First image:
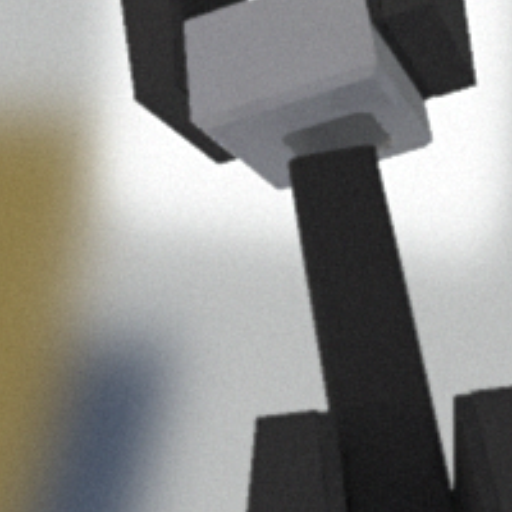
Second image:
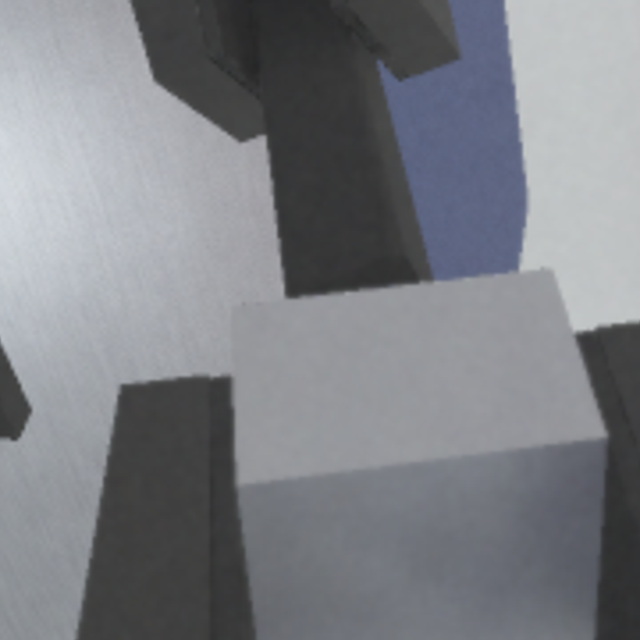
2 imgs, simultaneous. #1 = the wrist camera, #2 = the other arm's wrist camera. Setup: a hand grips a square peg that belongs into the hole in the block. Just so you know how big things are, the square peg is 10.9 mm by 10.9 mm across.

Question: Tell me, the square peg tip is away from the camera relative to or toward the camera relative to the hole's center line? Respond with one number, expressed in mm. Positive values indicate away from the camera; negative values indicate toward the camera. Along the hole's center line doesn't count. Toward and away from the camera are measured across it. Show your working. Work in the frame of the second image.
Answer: The second image: tip at (367, 317), hole at (376, 411)
The first image: tip at (332, 169), hole at (339, 141)
Let g be the gap along the axis, d the offset away from the second image's camera, and s the offset to the right in the second image
s ≈ 0.4 mm
In the second image it looks 7.1 mm out along the axis: 0.78 g - 0.62 d = 7.1
In the first image it looks 3.2 mm out along the axis: 0.9 g + 0.43 d + 0.1 s = 3.2
Solving: g = 5.6 mm, d = -4.4 mm
=> -4.4
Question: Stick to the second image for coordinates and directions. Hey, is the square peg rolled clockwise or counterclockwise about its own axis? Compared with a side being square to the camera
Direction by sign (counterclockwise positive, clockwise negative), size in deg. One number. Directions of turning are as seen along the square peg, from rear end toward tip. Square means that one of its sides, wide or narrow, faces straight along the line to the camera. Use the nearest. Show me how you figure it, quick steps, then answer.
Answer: Across its tip, its midline runs from (308, 343) to (427, 292)
Square to the camera, that would run from (303, 331) to (431, 303)
So it's rolled about 15° clockwise
=> -15
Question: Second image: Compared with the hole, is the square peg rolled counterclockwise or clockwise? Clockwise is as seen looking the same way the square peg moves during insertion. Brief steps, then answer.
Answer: Across its tip, its midline runs from (308, 343) to (427, 292)
Matched to the hole, that would run from (302, 327) to (431, 308)
So it's rolled about 21° clockwise
=> clockwise
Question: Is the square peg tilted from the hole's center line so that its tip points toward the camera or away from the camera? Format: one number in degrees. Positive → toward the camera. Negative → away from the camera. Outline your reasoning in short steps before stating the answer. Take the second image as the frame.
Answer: Tip at (367, 317)
30 mm back along its center line: (325, 96)
If it were straight, that would be at (333, 90)
The difference has a component of 4.6 px away from the camera
At about 7.64 px/mm, that's 4.6 / 7.64 = 0.6 mm
Its rear end leans asin(0.6 / 30) = 1° that way, so its tip points toward the camera
=> 1
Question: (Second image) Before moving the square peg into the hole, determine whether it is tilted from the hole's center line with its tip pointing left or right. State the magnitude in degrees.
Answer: right, 2°
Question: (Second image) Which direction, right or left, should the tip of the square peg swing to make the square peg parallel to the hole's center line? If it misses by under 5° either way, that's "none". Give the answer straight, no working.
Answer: none
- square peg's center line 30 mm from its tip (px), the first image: (380, 416)
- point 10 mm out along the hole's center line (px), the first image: (350, 211)
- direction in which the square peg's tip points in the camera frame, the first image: [-0.19, -0.84, 0.51]
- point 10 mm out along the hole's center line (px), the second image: (361, 314)
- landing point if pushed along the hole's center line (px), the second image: (376, 373)
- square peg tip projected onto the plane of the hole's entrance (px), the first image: (326, 129)
